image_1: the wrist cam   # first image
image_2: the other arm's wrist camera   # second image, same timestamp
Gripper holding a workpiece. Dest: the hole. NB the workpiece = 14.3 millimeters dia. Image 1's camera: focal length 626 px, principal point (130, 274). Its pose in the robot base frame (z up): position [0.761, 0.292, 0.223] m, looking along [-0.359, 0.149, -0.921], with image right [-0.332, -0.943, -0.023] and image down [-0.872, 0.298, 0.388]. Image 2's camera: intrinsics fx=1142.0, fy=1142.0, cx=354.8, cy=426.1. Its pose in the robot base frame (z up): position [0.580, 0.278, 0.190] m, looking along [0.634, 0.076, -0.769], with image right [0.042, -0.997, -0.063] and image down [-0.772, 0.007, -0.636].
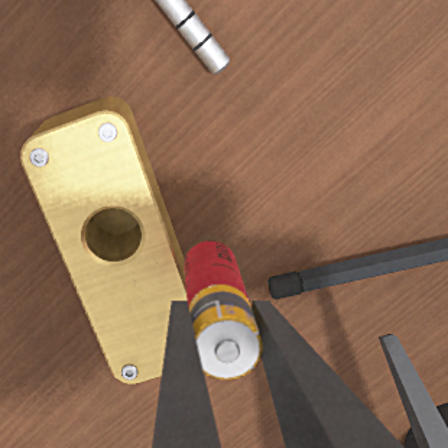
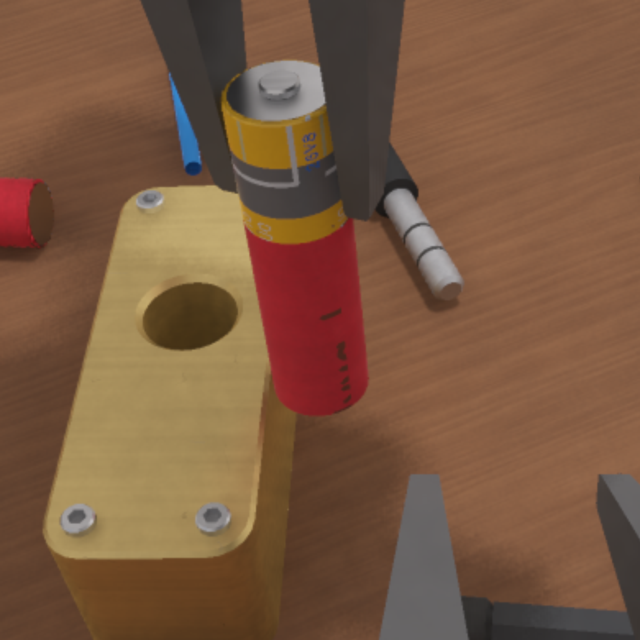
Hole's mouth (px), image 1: (113, 236)
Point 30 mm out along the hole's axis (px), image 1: (106, 280)
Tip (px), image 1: (209, 264)
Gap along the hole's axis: 0 mm
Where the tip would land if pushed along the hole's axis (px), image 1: (209, 264)
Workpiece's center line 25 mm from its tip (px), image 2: (303, 254)

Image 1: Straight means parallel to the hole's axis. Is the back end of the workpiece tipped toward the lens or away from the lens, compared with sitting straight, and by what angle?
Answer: Toward the lens, 2°

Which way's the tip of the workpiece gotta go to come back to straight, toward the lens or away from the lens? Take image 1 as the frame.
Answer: Toward
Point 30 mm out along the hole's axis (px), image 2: (151, 159)

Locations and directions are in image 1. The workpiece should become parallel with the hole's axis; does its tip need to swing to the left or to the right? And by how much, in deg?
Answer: 1 deg left

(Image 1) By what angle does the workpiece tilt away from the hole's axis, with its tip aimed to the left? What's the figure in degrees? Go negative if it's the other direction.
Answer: -1
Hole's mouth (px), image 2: (189, 311)

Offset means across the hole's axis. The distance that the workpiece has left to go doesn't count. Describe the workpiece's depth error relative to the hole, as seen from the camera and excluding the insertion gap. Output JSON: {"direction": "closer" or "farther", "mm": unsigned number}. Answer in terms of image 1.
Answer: {"direction": "farther", "mm": 10}
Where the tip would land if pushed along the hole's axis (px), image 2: (322, 384)
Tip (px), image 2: (321, 383)

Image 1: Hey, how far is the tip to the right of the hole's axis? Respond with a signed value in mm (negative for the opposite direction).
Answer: 26
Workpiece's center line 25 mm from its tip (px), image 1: (217, 300)
